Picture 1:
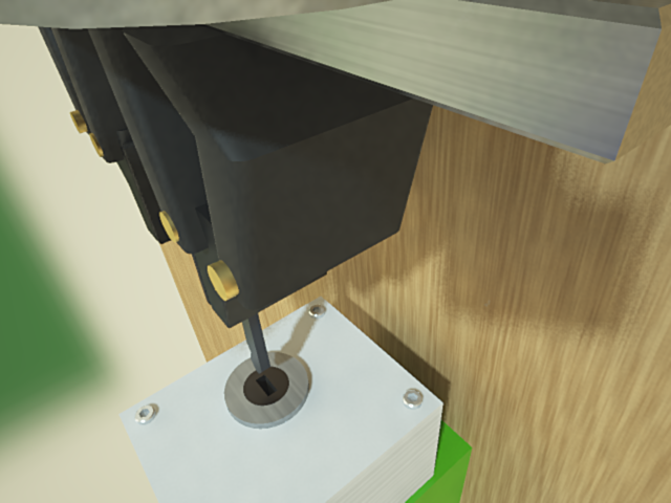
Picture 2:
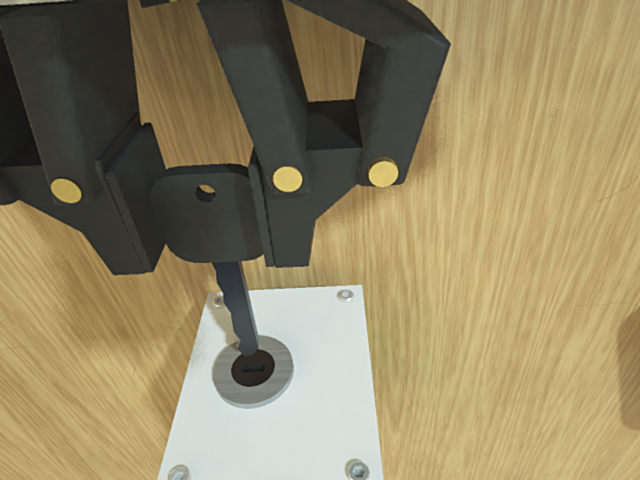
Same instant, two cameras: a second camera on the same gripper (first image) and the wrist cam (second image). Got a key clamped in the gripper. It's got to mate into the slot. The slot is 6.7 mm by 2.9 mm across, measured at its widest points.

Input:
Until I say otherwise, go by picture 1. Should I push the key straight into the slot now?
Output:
Yes. It's lined up and straight, so guide it straight in.
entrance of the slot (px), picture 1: (266, 385)
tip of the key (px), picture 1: (261, 368)
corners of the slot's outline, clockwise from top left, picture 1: (255, 380), (264, 374), (277, 390), (268, 396)
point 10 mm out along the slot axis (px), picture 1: (259, 361)
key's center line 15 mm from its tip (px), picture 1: (251, 329)
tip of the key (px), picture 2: (248, 351)
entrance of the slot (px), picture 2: (253, 367)
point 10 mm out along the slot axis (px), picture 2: (247, 345)
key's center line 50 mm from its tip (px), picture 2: (208, 195)
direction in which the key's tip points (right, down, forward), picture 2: [0.06, 0.78, 0.62]
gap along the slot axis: 7.2 mm
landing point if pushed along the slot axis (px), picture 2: (253, 367)
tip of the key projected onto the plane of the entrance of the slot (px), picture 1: (266, 385)
